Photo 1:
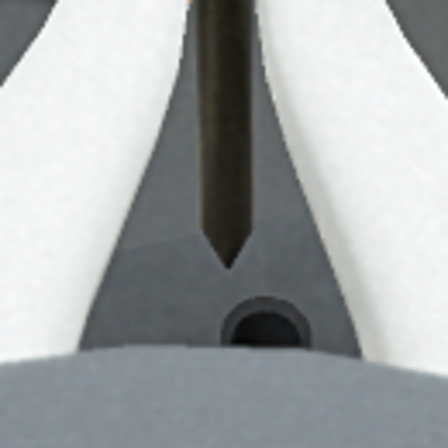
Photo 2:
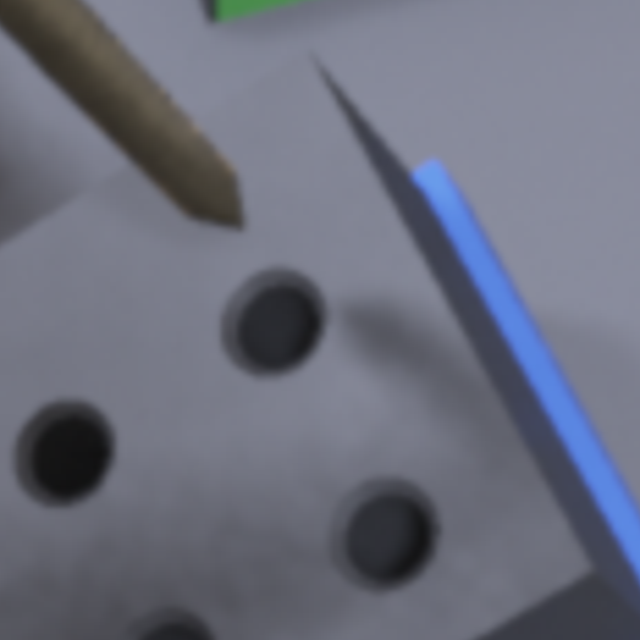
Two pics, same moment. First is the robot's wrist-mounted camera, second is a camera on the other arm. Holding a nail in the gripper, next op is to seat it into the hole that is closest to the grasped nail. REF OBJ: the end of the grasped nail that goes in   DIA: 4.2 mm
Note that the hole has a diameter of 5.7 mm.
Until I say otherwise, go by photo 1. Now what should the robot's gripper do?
Shift the nail 3 mm right and 2 mm to the near side. Then slide it straight in.
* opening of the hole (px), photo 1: [266, 337]
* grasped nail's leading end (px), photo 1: [227, 265]
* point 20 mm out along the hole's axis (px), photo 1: [270, 208]
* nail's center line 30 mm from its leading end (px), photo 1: [224, 40]
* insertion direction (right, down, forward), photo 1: [0.05, 0.69, 0.72]
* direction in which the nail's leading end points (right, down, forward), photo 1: [0.06, 0.71, 0.70]
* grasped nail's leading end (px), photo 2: [241, 226]
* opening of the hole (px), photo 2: [273, 322]
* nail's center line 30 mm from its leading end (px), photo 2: [43, 15]
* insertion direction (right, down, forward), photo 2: [0.32, 0.19, 0.93]
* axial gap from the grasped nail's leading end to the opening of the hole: 8 mm
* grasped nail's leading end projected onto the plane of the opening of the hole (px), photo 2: [288, 270]
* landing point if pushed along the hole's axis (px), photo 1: [227, 318]
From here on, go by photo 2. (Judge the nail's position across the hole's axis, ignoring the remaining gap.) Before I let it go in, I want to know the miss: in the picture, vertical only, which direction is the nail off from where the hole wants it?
Up
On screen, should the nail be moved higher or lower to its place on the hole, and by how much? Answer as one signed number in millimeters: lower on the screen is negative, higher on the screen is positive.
-3 mm
